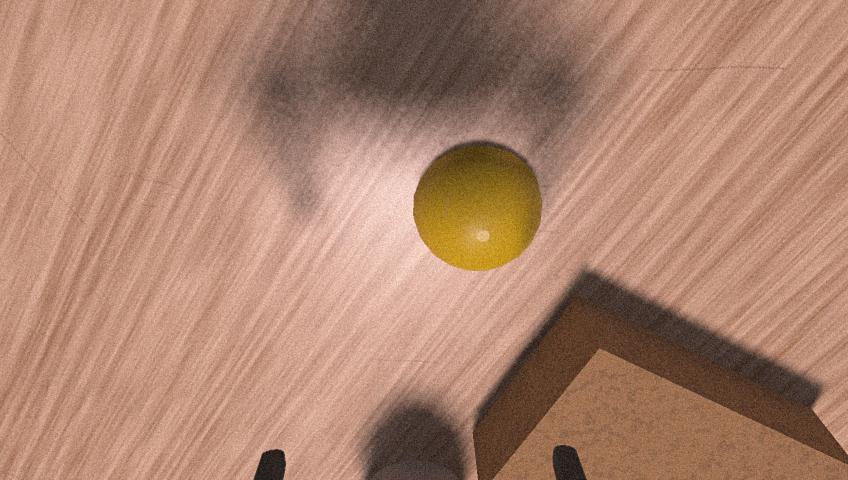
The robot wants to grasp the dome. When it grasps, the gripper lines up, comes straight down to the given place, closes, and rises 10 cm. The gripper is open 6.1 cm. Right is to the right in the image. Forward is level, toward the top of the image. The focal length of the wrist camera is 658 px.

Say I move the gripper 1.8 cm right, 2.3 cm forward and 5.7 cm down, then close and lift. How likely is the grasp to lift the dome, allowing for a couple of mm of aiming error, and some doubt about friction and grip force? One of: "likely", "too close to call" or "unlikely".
unlikely
